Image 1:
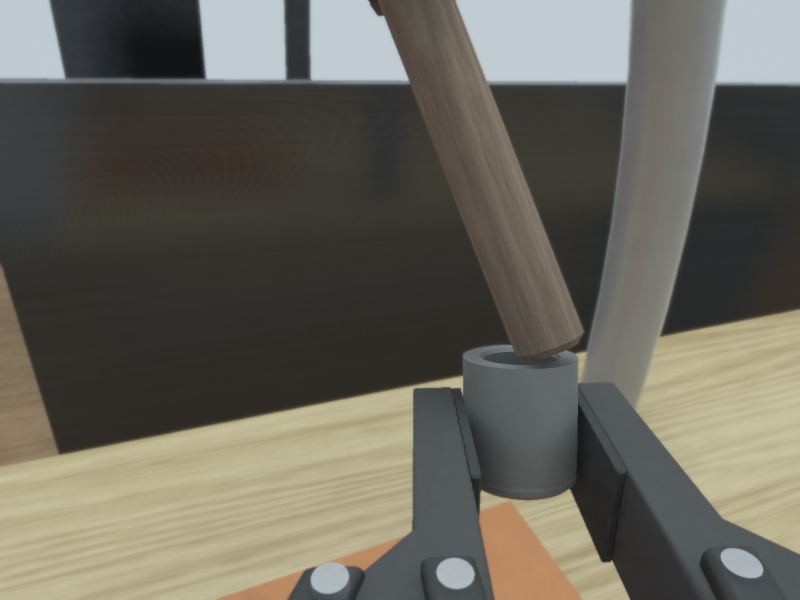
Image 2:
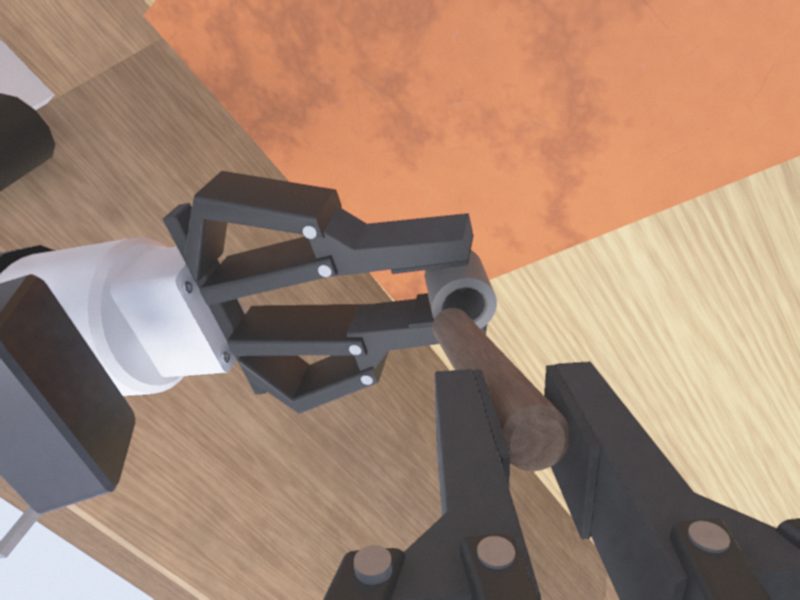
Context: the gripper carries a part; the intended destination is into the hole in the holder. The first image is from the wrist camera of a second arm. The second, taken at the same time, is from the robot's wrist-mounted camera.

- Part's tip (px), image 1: [551, 350]
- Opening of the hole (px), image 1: [519, 355]
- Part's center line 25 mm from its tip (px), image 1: [501, 219]
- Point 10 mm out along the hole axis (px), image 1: [519, 303]
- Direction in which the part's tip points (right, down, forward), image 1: [0.36, 0.93, 0.01]
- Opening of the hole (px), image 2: [464, 306]
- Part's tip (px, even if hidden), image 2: [451, 326]
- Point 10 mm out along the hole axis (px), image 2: [469, 324]
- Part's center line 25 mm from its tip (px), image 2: [466, 345]
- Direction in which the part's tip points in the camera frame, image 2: [-0.08, -0.18, 0.98]
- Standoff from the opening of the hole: 2 mm
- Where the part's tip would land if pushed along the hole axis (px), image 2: [450, 322]
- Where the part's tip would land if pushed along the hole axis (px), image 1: [551, 362]
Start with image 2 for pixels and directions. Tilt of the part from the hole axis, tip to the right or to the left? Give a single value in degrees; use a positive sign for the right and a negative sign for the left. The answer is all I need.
-7
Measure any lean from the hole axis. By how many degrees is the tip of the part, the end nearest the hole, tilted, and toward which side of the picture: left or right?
7° to the left
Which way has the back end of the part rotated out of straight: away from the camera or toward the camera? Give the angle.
Toward the camera, 20°
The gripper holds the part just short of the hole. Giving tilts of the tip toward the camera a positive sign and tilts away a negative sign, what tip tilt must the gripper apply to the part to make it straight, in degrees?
+20°
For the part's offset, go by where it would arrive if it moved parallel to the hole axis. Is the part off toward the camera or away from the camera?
away from the camera
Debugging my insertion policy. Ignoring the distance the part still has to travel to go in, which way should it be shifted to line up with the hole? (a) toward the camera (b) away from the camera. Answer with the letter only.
a
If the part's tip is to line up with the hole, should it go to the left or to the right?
Right
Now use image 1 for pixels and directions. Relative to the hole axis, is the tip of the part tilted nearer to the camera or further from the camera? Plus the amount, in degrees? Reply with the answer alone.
1° nearer
